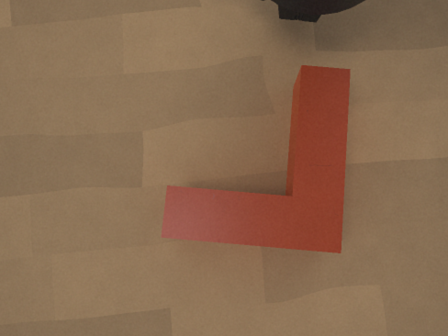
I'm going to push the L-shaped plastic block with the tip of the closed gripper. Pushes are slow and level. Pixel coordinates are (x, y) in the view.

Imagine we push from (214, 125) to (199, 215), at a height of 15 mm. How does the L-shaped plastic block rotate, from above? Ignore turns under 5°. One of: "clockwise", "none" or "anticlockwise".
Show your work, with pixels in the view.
In the view, it goes mostly down.
The center of mass is at (280, 182).
The push's line passes left of the center of mass.
Pushing down, left of the center of mass, turns it counterclockwise.
Answer: anticlockwise
